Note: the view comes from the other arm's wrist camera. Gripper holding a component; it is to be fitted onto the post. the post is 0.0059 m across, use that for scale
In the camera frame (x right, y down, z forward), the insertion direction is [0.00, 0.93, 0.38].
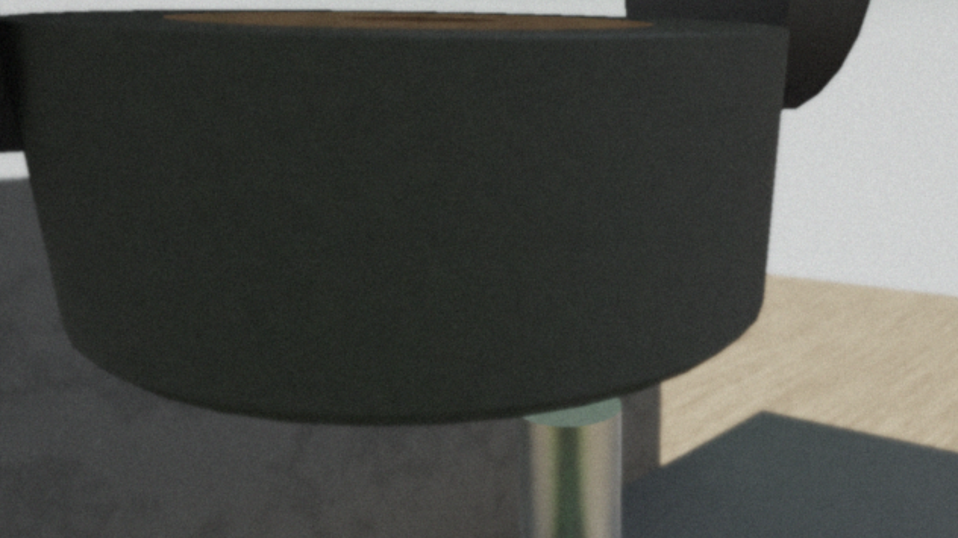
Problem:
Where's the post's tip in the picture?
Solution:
(568, 405)
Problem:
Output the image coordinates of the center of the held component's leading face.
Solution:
(435, 294)
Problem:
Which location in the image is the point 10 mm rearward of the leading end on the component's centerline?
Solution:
(422, 73)
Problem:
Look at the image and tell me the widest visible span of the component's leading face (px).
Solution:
692 px
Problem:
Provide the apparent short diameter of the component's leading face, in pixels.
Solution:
214 px
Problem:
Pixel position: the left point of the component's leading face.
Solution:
(94, 299)
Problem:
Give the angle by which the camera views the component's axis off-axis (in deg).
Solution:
73°
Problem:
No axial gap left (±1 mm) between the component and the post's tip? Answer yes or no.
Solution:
no
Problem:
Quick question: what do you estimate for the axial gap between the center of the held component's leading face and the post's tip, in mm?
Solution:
8 mm
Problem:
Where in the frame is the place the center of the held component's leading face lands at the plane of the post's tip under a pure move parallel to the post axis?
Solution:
(445, 440)
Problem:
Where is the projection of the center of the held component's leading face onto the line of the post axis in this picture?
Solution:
(566, 270)
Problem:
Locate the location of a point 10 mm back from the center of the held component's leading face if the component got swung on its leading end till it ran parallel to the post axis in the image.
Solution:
(419, 73)
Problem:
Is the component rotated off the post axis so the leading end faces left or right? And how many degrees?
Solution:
left, 1°
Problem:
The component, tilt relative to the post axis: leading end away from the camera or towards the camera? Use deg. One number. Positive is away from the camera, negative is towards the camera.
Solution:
2
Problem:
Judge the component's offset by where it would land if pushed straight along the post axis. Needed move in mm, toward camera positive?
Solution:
-4 mm
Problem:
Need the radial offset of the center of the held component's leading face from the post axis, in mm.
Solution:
8 mm
